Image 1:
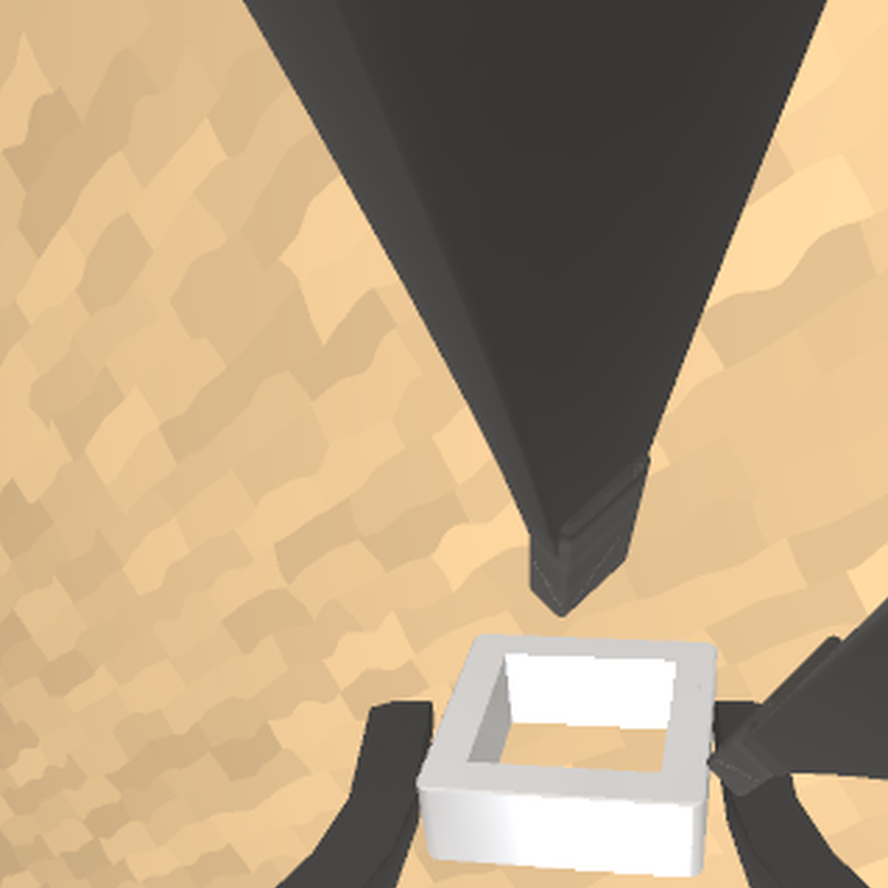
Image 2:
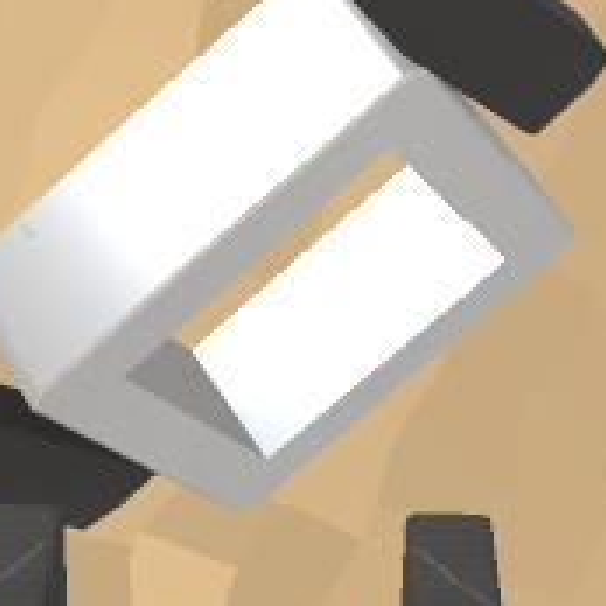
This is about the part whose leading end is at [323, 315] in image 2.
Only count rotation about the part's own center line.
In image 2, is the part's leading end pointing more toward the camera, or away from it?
Toward

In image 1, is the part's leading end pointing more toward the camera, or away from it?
Toward

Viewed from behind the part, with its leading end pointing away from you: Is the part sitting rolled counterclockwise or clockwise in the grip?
Counterclockwise
